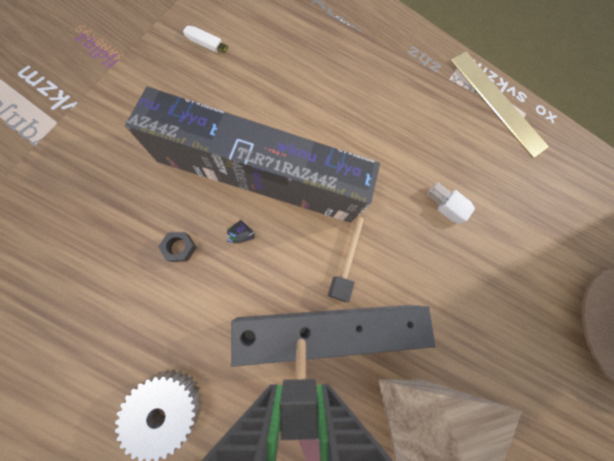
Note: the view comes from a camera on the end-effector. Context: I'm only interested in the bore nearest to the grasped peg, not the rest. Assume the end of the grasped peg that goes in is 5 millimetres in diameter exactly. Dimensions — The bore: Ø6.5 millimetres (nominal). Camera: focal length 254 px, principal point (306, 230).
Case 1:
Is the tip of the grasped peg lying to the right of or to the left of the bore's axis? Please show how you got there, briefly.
Tip at (301, 342), bore at (305, 333)
Gap along the axis ≈ 0.7 mm
Pushed straight in, it lands at (301, 342)
Its miss has a component of 4.1 px to the left
Scale that way ≈ 1.64 px/mm
Offset = 4.1 / 1.64 = 2.5 mm
Answer: Left

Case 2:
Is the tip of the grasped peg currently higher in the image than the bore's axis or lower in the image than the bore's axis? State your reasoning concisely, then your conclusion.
Tip at (301, 342), bore at (305, 333)
Gap along the axis ≈ 0.7 mm
Pushed straight in, it lands at (301, 342)
Its miss has a component of 9.0 px toward the bottom of the picture
Scale that way ≈ 1.77 px/mm
Offset = 9.0 / 1.77 = 5.1 mm
Answer: Lower

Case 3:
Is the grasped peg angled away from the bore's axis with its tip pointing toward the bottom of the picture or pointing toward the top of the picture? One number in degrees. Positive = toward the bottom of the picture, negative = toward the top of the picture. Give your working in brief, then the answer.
Tip at (301, 342)
50 mm back along its center line: (299, 396)
If it were straight, that would be at (314, 365)
The difference has a component of 31.6 px toward the bottom of the picture
At about 2.74 px/mm, that's 31.6 / 2.74 = 11.5 mm
Its tail end leans asin(11.5 / 50) = 13° that way, so its tip points toward the top of the picture
Answer: -13

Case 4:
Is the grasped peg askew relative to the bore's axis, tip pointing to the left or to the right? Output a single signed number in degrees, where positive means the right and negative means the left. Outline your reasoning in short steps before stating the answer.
Tip at (301, 342)
50 mm back along its center line: (299, 396)
If it were straight, that would be at (314, 365)
The difference has a component of 13.7 px to the left
At about 2.45 px/mm, that's 13.7 / 2.45 = 5.6 mm
Its tail end leans asin(5.6 / 50) = 6° that way, so its tip points to the right
Answer: 6

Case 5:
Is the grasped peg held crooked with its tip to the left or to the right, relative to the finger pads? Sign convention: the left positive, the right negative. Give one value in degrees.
0
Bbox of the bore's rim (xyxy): [299, 327, 310, 339]
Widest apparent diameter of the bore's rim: 11 px
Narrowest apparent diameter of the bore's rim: 11 px
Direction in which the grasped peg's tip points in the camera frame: [-0.01, 0.01, 1.00]
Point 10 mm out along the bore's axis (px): (307, 336)
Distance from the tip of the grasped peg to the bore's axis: 5.7 mm
